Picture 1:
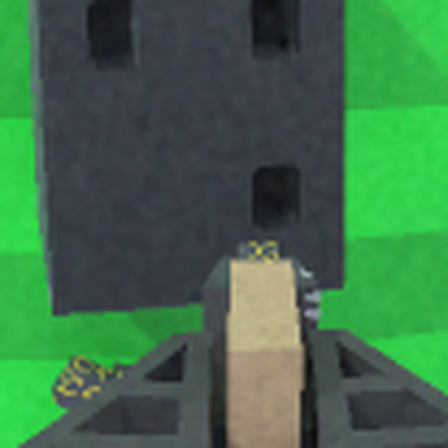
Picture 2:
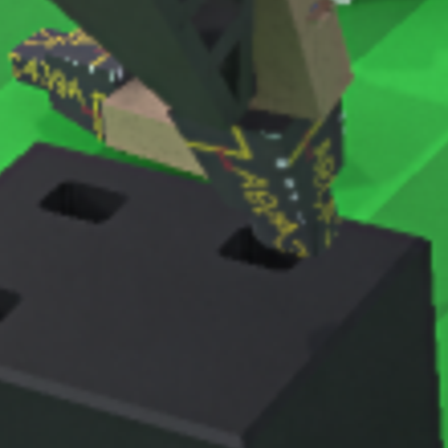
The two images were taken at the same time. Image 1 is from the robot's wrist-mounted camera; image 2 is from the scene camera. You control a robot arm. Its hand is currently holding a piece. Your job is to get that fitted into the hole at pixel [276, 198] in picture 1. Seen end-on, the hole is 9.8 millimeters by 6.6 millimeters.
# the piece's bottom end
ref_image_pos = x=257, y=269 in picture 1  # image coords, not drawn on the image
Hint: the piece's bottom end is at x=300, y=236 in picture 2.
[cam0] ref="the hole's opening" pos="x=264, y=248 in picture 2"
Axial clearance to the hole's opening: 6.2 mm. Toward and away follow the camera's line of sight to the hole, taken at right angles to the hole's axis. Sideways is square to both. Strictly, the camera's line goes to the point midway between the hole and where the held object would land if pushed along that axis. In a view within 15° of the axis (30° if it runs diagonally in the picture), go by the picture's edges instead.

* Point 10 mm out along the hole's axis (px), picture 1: x=295, y=226
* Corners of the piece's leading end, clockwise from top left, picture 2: x=282, y=215, x=339, y=228, x=318, y=258, x=260, y=245
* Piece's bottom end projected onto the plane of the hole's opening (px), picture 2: x=304, y=283
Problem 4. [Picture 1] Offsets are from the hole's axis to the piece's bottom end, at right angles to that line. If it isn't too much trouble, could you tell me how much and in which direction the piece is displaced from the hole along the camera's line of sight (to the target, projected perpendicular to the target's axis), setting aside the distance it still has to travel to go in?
4.8 mm away from the camera
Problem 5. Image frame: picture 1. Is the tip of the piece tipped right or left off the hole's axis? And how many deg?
9° right
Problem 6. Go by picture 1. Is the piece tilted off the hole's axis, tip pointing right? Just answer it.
Yes
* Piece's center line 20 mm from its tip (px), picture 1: x=260, y=332
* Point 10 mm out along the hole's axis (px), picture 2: x=258, y=173
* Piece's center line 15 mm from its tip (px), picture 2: x=270, y=135
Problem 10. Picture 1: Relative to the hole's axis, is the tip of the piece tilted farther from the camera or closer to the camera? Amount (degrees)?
8° farther
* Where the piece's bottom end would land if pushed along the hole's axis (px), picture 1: x=247, y=250
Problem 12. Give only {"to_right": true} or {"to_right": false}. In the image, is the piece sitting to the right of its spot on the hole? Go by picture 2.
{"to_right": true}
